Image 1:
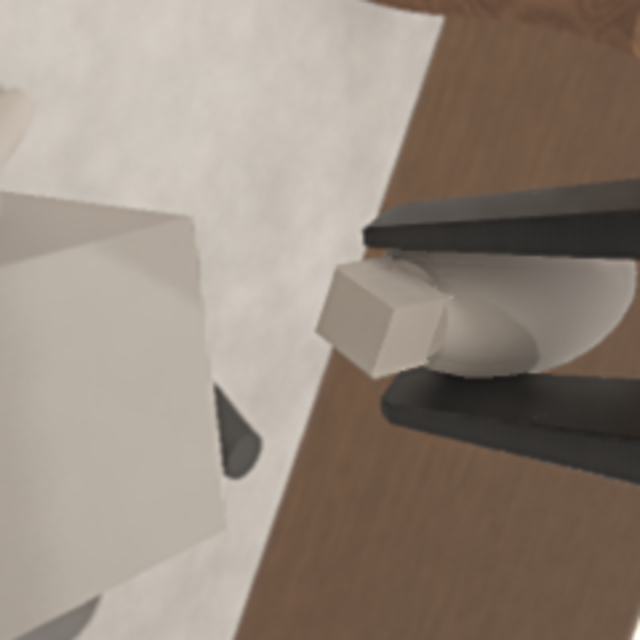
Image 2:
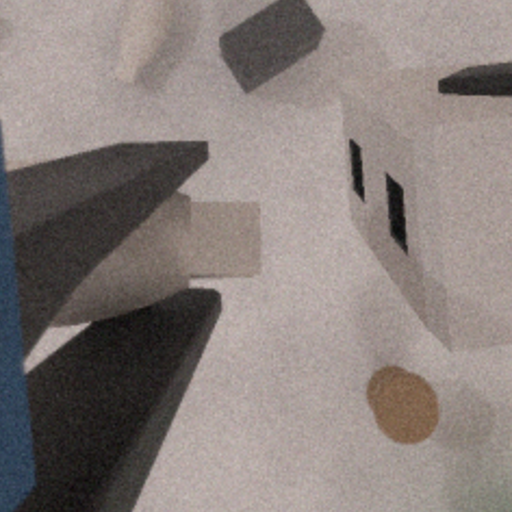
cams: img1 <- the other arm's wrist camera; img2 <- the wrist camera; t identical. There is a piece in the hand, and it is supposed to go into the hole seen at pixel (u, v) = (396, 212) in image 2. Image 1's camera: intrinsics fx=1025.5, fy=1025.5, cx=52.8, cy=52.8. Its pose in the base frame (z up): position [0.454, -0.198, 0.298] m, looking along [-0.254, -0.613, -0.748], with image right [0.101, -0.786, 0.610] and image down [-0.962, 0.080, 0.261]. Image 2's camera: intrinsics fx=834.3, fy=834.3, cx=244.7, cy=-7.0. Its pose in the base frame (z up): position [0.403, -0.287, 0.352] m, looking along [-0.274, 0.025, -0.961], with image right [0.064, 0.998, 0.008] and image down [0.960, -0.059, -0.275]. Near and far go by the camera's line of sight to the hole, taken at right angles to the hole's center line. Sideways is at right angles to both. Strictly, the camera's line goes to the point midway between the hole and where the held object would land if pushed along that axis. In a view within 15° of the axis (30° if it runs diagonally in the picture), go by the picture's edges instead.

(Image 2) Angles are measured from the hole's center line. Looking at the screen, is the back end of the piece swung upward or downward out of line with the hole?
upward

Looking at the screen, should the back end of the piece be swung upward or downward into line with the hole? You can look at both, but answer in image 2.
downward

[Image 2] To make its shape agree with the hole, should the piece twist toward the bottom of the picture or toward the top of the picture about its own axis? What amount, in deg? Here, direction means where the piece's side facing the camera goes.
down, 23 degrees

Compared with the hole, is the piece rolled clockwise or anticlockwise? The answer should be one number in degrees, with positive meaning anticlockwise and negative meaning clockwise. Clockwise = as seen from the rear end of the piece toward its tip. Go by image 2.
23

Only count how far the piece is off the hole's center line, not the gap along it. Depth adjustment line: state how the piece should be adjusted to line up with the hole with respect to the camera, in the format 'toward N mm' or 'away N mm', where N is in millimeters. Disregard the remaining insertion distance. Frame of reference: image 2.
away 10.7 mm

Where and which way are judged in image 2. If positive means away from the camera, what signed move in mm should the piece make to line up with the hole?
+10.7 mm

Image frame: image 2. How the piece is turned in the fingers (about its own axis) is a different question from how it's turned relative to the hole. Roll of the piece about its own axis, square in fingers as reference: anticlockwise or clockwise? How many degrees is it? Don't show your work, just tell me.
anticlockwise, 24 degrees
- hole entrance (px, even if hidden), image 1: [133, 335]
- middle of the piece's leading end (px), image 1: [353, 321]
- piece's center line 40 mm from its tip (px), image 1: [564, 272]
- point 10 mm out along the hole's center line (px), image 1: [206, 310]
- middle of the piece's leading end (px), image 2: [257, 240]
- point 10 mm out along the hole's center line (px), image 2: [324, 220]
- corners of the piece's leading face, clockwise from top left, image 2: [260, 203], [261, 272], [255, 276], [254, 211]
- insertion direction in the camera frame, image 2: [0.99, -0.09, 0.08]
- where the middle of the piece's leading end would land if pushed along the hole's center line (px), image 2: [417, 222]
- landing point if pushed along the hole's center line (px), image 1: [209, 377]

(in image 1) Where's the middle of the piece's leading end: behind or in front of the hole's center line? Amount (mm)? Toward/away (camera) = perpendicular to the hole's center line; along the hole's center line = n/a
in front, 9.1 mm

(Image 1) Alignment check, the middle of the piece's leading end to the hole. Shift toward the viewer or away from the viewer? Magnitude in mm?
away, 9.1 mm
